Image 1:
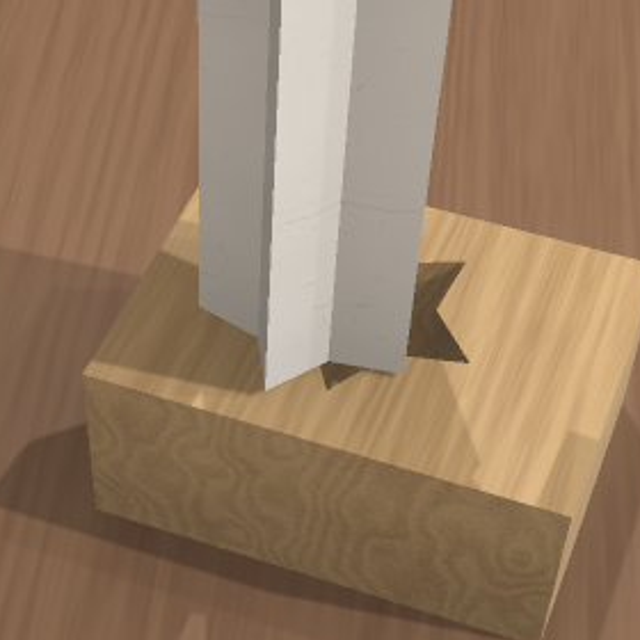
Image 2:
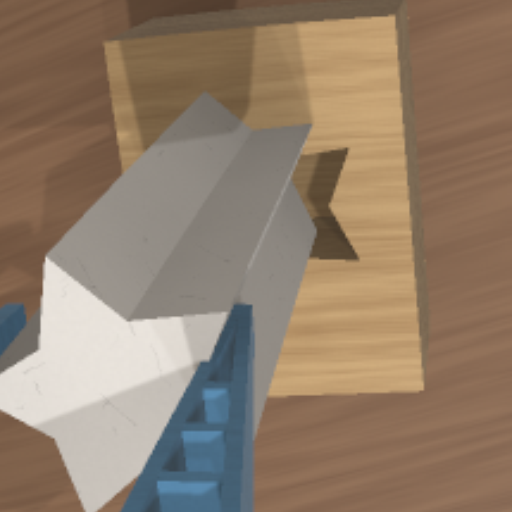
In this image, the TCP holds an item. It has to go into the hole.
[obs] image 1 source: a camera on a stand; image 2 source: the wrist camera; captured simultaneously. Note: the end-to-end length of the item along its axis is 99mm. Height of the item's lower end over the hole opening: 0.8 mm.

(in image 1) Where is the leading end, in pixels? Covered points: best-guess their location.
(313, 317)

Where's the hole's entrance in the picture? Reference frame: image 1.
(368, 306)

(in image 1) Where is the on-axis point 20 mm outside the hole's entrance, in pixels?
(375, 219)

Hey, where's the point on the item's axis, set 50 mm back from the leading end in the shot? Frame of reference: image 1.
(331, 69)

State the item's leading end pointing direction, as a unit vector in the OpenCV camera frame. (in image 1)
[-0.01, 0.64, 0.77]

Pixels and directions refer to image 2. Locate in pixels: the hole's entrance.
(274, 209)

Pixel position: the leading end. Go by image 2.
(239, 178)

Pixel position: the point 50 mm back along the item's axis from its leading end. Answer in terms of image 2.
(189, 261)

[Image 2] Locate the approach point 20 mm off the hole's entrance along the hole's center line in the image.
(256, 241)

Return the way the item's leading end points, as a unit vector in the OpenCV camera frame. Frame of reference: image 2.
[0.00, -0.38, 0.92]

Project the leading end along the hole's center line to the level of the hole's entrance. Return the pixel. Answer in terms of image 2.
(240, 177)

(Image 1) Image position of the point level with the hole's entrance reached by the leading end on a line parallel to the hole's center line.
(313, 320)

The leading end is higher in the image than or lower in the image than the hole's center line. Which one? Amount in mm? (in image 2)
Higher, 7.3 mm

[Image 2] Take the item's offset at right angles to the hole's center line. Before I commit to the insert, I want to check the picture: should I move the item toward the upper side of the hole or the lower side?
Move it toward the lower side in the picture.

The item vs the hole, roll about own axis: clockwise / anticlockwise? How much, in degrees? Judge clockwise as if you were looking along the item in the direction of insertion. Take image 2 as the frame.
Clockwise, 4 deg

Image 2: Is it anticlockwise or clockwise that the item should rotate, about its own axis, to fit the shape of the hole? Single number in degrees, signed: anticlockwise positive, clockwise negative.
4

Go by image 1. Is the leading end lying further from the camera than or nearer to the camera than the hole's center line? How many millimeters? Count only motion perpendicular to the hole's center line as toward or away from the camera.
Nearer, 4.3 mm
